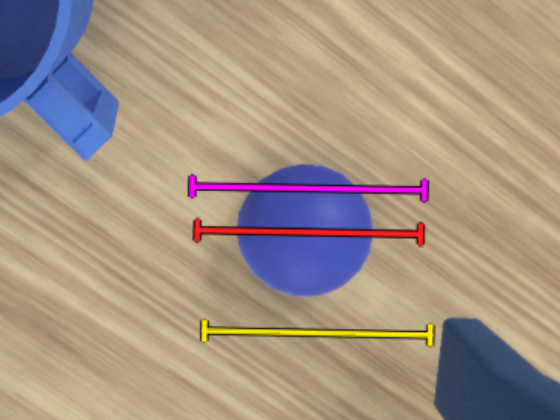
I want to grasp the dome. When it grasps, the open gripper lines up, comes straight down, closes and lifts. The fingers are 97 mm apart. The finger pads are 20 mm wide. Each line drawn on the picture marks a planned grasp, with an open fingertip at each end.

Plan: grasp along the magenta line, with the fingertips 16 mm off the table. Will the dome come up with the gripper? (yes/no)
no
